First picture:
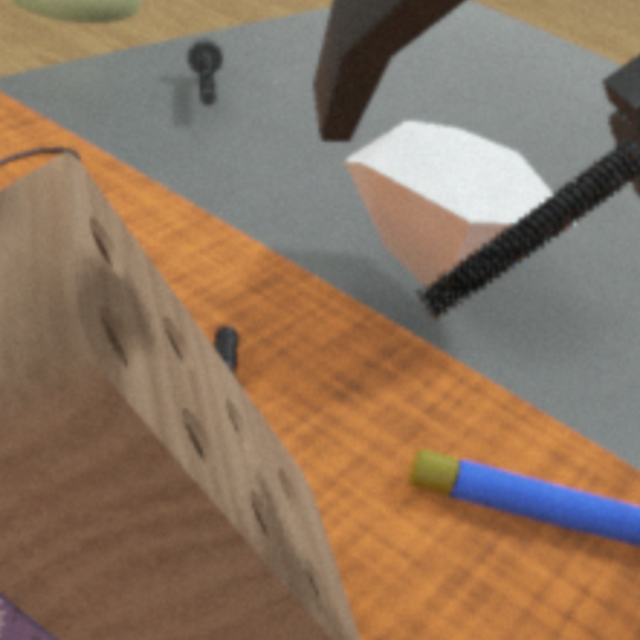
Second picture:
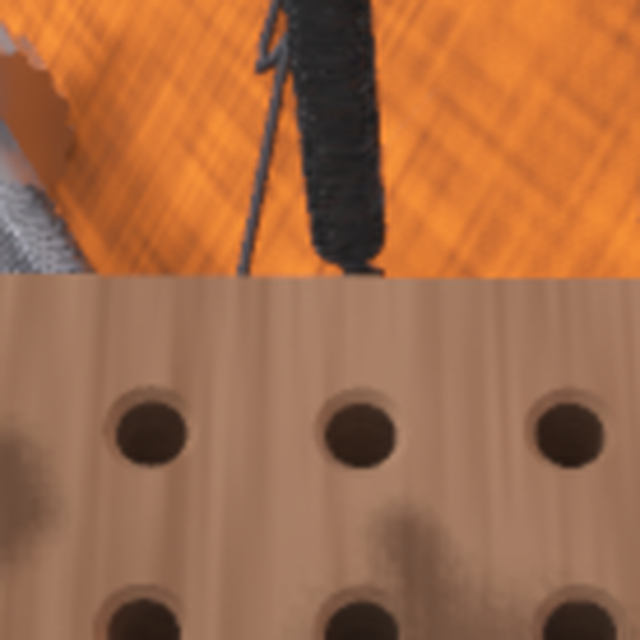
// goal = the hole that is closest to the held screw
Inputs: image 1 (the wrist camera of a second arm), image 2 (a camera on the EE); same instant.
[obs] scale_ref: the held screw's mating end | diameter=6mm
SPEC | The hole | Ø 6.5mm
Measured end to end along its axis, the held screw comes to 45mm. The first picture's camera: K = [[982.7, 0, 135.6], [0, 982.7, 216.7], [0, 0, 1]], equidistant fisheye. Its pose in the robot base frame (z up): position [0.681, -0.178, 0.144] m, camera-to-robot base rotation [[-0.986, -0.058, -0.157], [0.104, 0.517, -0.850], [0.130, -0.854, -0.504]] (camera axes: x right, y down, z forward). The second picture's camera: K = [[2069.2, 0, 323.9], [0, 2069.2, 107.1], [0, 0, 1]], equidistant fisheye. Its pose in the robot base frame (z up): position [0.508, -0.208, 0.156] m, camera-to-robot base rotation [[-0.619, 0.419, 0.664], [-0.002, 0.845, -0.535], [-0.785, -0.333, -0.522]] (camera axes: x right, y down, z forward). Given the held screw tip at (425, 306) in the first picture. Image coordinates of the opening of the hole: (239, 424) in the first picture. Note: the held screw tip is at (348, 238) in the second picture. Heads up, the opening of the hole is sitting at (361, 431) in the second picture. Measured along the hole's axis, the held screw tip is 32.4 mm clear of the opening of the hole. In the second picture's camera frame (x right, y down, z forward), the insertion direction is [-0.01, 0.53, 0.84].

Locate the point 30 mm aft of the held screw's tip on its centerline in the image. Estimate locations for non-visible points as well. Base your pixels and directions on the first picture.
(588, 190)
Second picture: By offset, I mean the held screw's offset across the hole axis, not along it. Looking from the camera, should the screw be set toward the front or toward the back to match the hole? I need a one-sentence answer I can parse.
It should be set toward the front.
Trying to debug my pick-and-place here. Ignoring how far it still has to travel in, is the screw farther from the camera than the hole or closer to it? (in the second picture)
Farther
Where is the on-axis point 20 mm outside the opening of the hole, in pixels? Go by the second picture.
(367, 333)
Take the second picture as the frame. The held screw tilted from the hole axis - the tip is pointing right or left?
right
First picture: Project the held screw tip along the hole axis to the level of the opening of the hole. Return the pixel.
(231, 408)
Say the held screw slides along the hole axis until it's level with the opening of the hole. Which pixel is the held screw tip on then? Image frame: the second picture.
(342, 410)
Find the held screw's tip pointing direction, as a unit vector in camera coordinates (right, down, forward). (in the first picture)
[-0.81, 0.57, 0.15]
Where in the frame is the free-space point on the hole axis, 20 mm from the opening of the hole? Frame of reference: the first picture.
(358, 362)
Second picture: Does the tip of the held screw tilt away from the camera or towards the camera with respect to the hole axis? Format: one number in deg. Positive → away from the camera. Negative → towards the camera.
-5
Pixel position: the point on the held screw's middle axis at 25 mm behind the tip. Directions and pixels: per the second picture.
(330, 33)
